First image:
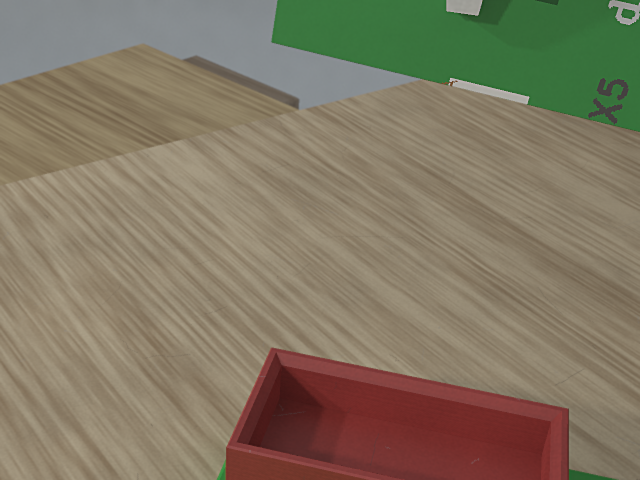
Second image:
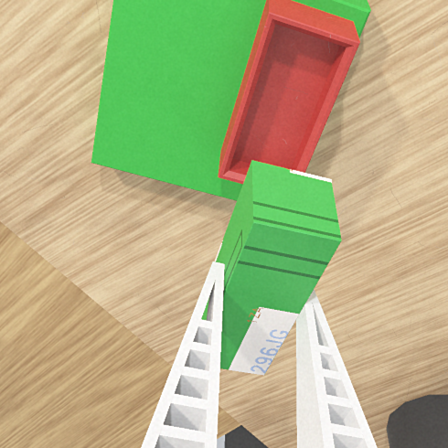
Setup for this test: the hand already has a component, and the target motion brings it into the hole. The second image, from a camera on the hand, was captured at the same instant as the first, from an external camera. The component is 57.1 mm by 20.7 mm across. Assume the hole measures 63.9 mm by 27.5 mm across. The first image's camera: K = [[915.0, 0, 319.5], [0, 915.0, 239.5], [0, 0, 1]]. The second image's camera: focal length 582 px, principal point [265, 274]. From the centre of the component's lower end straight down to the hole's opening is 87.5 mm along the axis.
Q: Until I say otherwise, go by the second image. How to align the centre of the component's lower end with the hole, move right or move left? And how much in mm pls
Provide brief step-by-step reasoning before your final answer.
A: Leading end at [257, 248], hole at [283, 115]
Gap along the axis ≈ 87.5 mm
Pushed straight in, it lands at [259, 107]
Its miss has a component of 23.1 px left
Scale that way ≈ 2.54 px/mm
Offset = 23.1 / 2.54 = 9.1 mm
Answer: Right, 9.1 mm
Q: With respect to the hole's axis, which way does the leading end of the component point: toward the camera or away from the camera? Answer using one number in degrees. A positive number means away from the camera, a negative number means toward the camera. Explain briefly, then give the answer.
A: If it were straight, the component would be seen about 39° from end-on
It's seen about 45° from end-on
Its back end leans 45 - 39 = 6° away from the camera, so its leading end points toward the camera
Answer: -6
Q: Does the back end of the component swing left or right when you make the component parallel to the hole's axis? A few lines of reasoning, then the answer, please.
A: Leading end at [257, 248]
20 mm back along its center line: [259, 303]
If it were straight, that would be at [257, 298]
The difference has a component of 2.3 px right
At about 3.91 px/mm, that's 2.3 / 3.91 = 0.6 mm
Its back end leans asin(0.6 / 20) = 2° that way, so its leading end points left
Answer: Left
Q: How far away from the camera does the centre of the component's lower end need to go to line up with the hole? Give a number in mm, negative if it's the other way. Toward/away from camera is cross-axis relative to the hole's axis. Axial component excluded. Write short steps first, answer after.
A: The second image: leading end at [257, 248], hole at [283, 115]
The first image: leading end at [458, 66], hole at [405, 426]
Let g be the gap along the axis, d the offset away from the second image's camera, and s the offset to the right in the second image
s ≈ -9.1 mm
In the second image it looks 35.3 mm out along the axis: 0.45 g + 0.89 d + 0.04 s = 35.3
In the first image it looks 57.3 mm out along the axis: 0.73 g + 0.2 d + 0.65 s = 57.3
Solving: g = 87.8 mm, d = -4.3 mm
Answer: +4.3
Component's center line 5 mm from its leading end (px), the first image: [465, 36]
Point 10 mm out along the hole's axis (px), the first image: [411, 391]
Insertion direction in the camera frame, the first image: [-0.07, 0.84, 0.53]
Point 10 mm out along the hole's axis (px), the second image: [283, 128]
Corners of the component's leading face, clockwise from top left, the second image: [251, 159], [331, 179], [262, 315], [198, 304]
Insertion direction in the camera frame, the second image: [0.00, -0.67, 0.75]
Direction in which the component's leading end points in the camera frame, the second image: [-0.03, -0.74, 0.67]
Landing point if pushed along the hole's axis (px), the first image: [395, 456]
